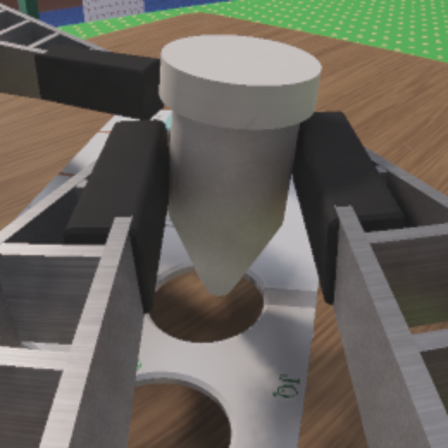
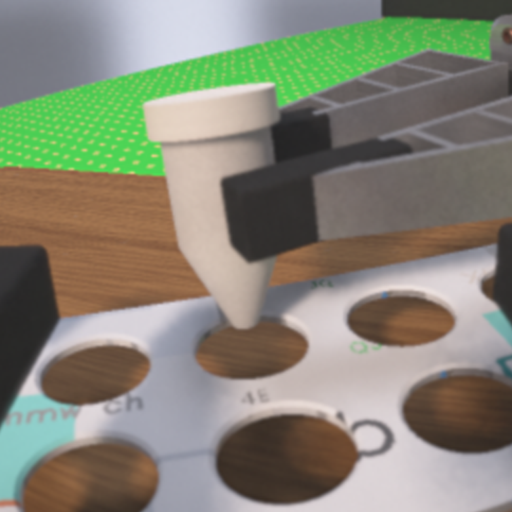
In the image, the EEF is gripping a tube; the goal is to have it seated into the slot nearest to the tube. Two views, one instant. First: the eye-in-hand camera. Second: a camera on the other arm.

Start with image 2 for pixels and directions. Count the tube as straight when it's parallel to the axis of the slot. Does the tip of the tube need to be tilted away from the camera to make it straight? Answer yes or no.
yes
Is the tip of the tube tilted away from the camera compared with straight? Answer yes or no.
no
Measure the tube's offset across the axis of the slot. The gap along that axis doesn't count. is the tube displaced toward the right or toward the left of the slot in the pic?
toward the left
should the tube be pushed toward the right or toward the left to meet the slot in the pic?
toward the right
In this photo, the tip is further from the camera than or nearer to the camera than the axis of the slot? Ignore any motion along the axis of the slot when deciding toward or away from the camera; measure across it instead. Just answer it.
further
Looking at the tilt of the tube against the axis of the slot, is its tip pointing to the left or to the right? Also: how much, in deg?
right, 2°
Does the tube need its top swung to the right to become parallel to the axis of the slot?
yes
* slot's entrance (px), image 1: (205, 297)
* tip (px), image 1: (218, 287)
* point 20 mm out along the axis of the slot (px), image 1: (197, 220)
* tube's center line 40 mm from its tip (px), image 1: (236, 106)
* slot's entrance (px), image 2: (251, 342)
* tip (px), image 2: (245, 323)
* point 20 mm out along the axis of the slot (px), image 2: (240, 258)
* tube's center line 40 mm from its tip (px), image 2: (215, 136)
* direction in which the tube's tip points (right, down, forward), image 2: [0.13, 0.96, 0.23]
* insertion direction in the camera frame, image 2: [0.07, 0.93, 0.35]
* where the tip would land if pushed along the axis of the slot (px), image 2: (247, 335)
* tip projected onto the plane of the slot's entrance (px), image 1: (219, 298)
